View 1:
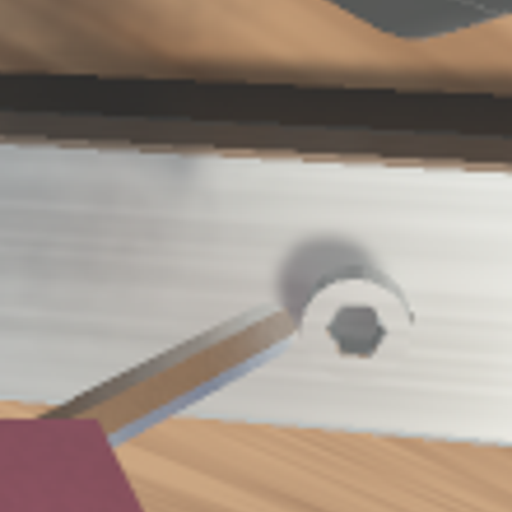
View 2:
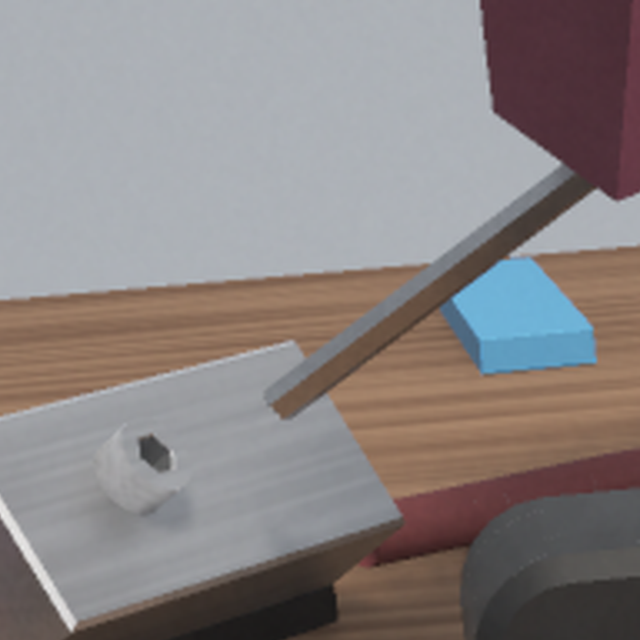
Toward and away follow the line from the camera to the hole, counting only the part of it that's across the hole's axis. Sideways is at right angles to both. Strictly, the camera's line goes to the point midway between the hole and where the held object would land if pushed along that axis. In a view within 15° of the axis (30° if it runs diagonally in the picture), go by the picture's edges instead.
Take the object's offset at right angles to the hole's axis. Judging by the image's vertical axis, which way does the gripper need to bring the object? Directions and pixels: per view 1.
Down
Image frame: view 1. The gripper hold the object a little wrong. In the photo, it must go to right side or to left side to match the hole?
Right side
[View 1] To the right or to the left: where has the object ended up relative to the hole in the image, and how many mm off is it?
To the left, 5.3 mm
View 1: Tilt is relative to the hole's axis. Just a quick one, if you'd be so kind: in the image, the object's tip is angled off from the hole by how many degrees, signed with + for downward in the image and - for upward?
-2°
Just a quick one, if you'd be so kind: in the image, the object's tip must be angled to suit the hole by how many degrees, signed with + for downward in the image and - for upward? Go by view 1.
+2°
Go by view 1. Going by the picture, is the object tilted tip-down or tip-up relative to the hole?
tip-up
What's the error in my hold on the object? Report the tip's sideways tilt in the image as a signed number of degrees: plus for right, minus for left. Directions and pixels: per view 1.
22°
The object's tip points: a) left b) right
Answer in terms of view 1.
b
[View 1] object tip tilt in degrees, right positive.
22
